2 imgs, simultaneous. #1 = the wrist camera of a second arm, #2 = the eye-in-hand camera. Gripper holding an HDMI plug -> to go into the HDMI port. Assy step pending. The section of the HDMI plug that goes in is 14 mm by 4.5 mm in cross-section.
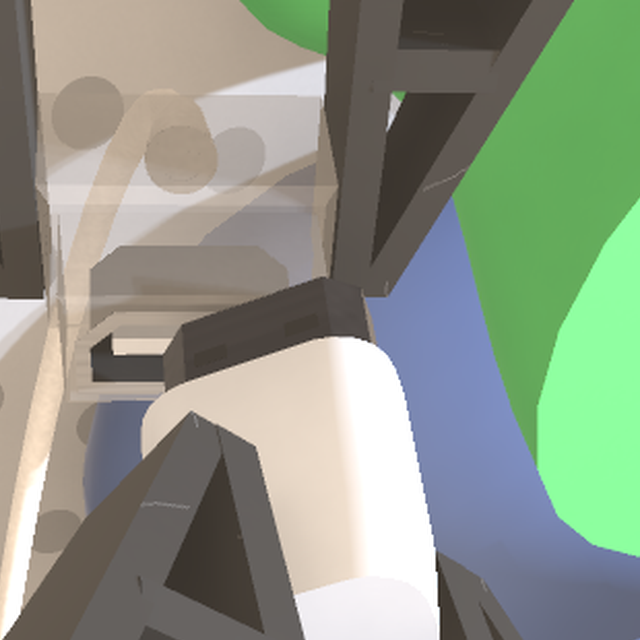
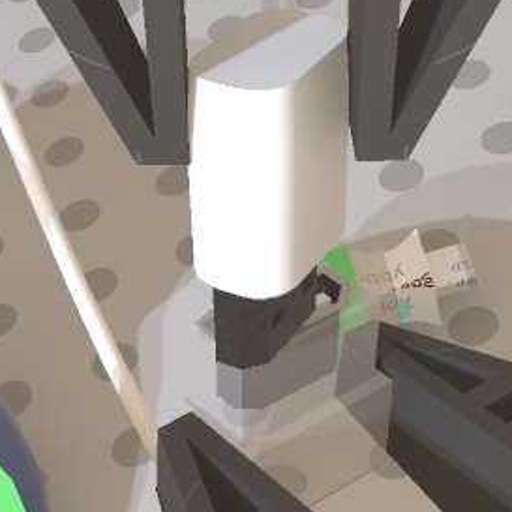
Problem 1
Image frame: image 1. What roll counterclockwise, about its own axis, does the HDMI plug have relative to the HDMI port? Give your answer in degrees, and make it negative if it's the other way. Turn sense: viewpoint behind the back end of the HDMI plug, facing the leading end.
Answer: 22
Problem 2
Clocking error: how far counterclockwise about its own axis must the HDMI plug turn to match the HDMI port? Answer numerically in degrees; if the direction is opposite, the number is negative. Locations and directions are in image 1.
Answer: -22
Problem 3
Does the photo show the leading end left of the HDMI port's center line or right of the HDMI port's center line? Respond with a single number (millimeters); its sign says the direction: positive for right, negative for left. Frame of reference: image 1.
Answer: 4.8
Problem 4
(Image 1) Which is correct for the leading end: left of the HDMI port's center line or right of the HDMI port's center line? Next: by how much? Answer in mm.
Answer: right, 4.8 mm
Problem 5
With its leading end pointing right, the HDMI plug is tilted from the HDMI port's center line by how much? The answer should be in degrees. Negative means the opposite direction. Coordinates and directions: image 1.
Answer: 0
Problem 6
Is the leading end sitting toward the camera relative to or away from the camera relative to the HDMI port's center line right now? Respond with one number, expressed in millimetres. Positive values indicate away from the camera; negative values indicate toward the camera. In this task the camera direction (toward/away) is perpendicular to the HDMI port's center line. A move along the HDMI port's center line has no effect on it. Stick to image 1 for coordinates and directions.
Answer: -2.9
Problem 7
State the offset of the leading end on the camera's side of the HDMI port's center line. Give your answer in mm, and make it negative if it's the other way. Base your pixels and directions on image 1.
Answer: 2.9
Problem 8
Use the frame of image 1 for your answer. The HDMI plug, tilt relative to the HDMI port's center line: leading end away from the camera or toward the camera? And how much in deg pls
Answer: toward, 1°
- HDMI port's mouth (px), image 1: (194, 353)
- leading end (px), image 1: (262, 324)
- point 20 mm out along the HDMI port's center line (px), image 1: (208, 563)
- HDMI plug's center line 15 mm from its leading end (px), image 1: (280, 483)
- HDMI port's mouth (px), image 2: (285, 309)
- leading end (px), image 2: (272, 331)
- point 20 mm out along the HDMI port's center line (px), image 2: (289, 125)
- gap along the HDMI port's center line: 1.3 mm
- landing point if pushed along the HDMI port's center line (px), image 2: (272, 341)
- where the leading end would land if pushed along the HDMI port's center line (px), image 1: (260, 312)
